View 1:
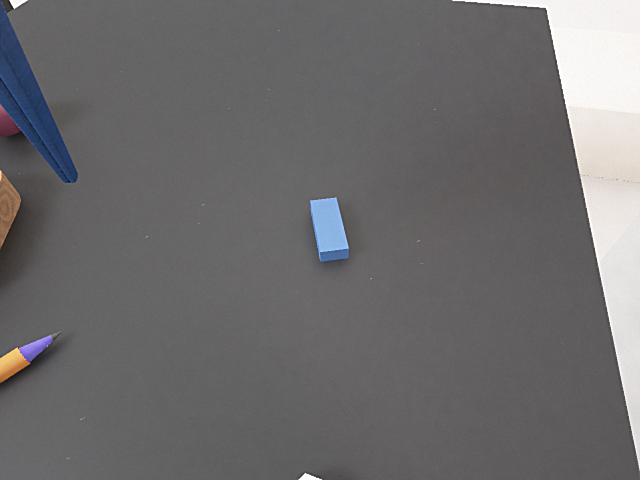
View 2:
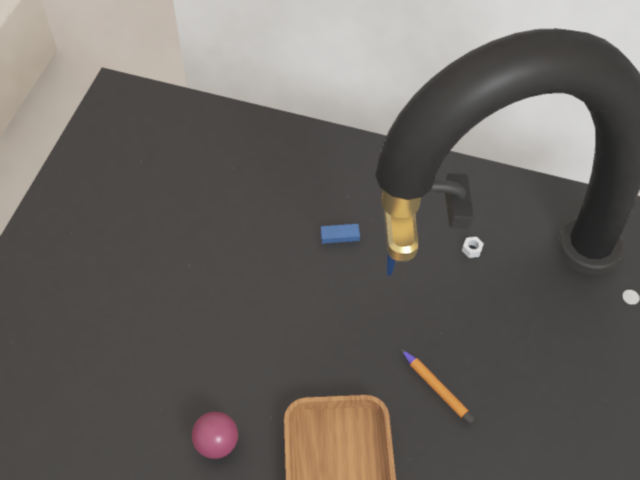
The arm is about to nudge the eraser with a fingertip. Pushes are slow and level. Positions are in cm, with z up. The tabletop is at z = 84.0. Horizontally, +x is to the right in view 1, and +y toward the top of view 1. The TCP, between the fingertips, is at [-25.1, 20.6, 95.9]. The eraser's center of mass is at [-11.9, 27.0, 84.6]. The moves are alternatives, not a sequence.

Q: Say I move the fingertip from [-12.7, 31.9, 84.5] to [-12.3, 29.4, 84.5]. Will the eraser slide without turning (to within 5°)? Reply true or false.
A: true

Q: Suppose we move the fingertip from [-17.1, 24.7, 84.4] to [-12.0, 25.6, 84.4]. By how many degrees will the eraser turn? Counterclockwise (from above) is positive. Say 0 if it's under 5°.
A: 19

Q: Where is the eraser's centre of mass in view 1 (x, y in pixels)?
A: [328, 228]
